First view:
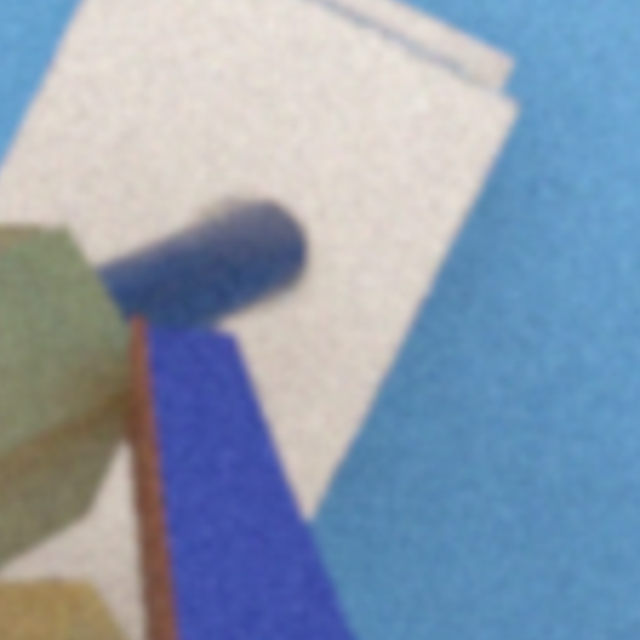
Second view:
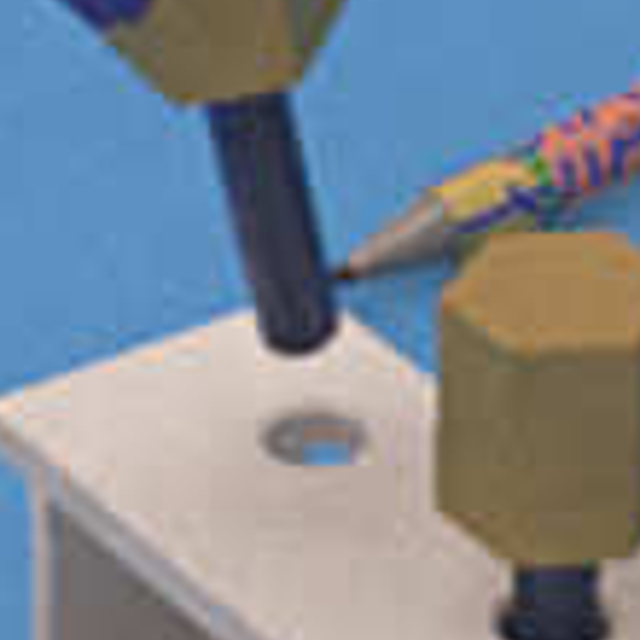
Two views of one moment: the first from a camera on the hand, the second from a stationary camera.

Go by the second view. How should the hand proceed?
Tilt the grasped pin's rear end 9 deg right and 18 deg away from the camera, pivoting on its tip. Shift the grasped pin 1.6 mm right and 3.3 mm toward the camera. Then push it straight in.
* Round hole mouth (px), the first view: [246, 259]
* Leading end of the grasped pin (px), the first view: [264, 247]
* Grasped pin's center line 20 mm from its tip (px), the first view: [152, 299]
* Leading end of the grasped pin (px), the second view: [299, 325]
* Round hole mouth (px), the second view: [315, 432]
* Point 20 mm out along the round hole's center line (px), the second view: [318, 243]
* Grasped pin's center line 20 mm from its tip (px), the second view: [265, 180]
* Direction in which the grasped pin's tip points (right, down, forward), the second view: [0.07, 0.73, 0.68]
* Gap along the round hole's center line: 9.4 mm
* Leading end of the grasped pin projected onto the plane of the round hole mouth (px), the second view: [298, 413]
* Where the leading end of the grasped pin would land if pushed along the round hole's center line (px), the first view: [271, 224]
